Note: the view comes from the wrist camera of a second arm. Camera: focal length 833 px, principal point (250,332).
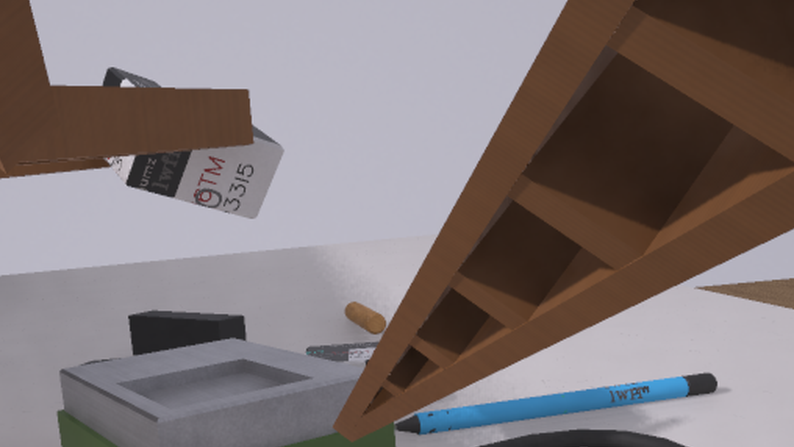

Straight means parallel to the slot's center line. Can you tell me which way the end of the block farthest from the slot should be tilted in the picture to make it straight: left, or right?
Left
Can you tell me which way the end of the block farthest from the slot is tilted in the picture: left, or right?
Right
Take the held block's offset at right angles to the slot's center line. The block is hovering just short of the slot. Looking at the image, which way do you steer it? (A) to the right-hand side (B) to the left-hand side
A
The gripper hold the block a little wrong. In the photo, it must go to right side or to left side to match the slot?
Right side
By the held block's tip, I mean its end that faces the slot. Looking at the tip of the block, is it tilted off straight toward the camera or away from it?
Away
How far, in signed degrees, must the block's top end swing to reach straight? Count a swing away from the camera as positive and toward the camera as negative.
+16°
